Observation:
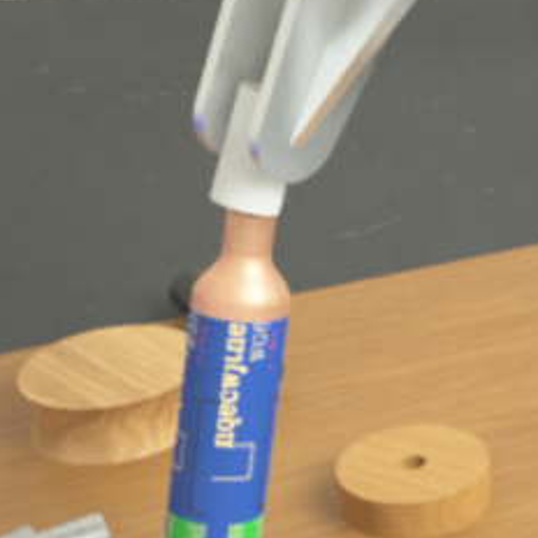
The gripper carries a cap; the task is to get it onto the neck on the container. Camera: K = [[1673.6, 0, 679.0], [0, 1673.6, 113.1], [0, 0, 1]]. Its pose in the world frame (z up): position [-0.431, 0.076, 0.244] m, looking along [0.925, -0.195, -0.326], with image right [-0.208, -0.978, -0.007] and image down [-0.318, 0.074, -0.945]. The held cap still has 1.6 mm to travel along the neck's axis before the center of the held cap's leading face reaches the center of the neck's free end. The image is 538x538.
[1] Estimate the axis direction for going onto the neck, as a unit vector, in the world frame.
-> [-0.17, 0.19, -0.97]
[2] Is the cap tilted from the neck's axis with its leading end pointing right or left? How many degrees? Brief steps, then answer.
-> Leading end at [244, 204]
10 mm back along its center line: [256, 161]
If it were straight, that would be at [249, 160]
The difference has a component of 6.7 px right
At about 4.68 px/mm, that's 6.7 / 4.68 = 1.4 mm
Its tail end leans asin(1.4 / 10) = 8° that way, so its leading end points left
Answer: Left, 8°
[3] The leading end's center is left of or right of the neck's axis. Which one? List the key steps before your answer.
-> Leading end at [244, 204], neck at [251, 210]
Gap along the axis ≈ 1.6 mm
Pushed straight on, it lands at [243, 211]
Its miss has a component of 8.1 px left
Scale that way ≈ 4.65 px/mm
Offset = 8.1 / 4.65 = 1.7 mm
Answer: Left
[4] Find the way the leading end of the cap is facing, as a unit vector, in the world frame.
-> [-0.16, 0.33, -0.93]
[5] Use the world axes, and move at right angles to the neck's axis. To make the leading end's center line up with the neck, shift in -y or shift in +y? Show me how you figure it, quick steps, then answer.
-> Move right ≈ 1.7 mm, along [-0.01, -0.98, -0.19]
Move away from the camera ≈ 1.7 mm, along [0.99, 0.02, -0.17]
y: 1.7 × -0.98 + 1.7 × 0.02 = -1.6 mm
Answer: -y
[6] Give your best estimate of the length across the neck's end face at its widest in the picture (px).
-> 48 px
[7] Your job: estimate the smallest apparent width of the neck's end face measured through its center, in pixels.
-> 10 px
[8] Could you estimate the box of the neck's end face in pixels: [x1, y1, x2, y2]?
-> [227, 205, 275, 216]
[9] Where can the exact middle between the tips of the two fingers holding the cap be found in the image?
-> [249, 165]
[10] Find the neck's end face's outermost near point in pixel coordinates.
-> [251, 215]
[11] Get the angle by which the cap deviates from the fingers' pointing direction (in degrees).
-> 8°
